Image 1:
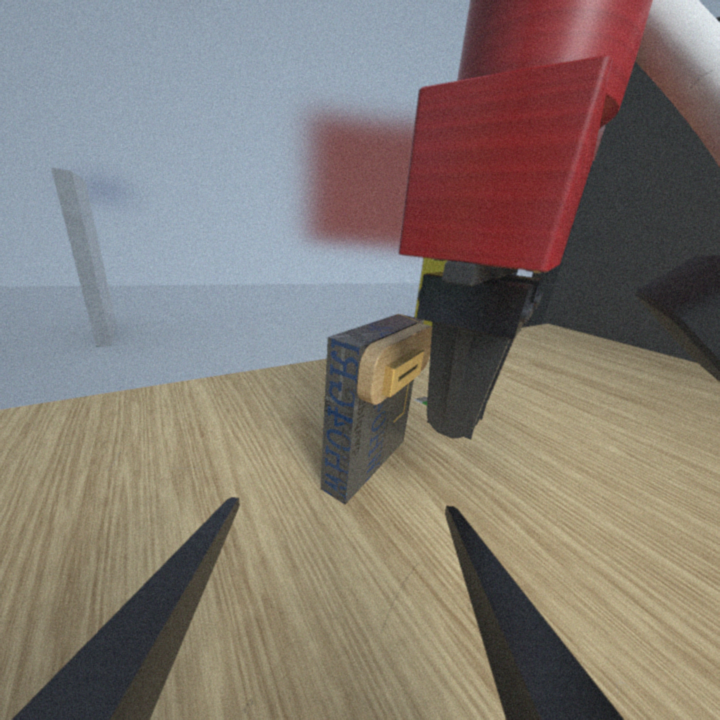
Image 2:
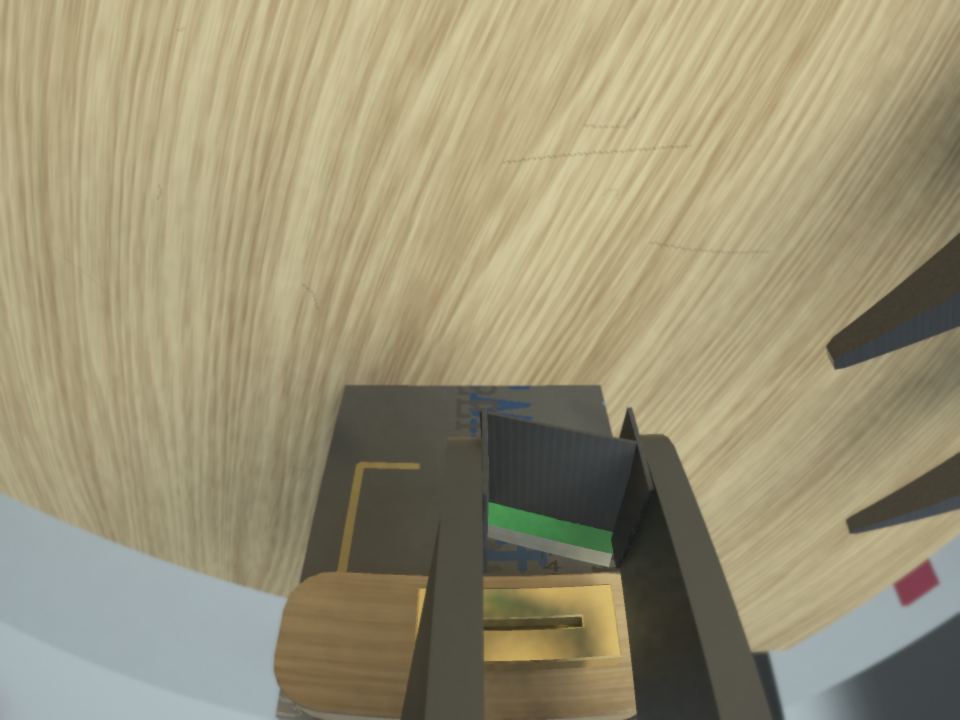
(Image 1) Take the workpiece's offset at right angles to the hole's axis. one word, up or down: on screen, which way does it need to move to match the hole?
up
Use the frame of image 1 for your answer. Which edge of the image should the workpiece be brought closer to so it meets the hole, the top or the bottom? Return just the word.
top
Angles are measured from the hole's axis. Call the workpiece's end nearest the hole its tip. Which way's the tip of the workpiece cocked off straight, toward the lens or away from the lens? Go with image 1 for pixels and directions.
Toward
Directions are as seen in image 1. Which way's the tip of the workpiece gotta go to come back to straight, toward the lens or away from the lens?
Away
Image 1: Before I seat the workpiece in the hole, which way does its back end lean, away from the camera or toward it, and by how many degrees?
Away from the camera, by 5 degrees.
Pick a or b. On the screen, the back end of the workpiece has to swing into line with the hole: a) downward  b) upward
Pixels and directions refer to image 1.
b
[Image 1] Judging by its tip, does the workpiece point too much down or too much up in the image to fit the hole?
up
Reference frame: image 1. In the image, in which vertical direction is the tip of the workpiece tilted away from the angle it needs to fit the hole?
Up
